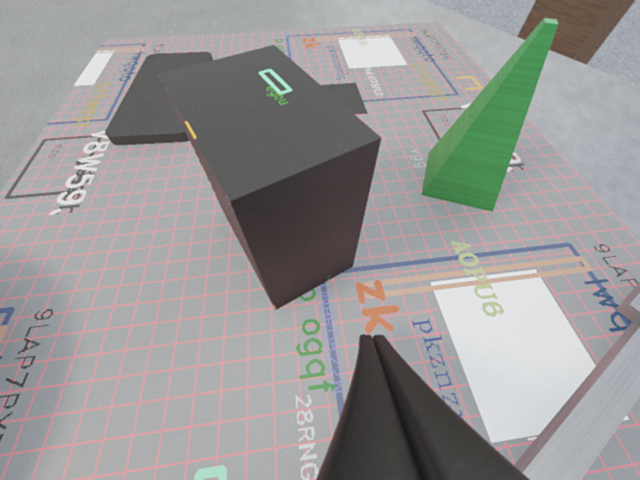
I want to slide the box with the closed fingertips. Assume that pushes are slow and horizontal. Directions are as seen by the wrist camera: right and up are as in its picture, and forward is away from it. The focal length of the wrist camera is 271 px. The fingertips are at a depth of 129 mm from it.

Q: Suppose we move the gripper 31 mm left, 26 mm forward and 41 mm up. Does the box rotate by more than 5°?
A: No.

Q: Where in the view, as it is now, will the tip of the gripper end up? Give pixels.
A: (308, 259)
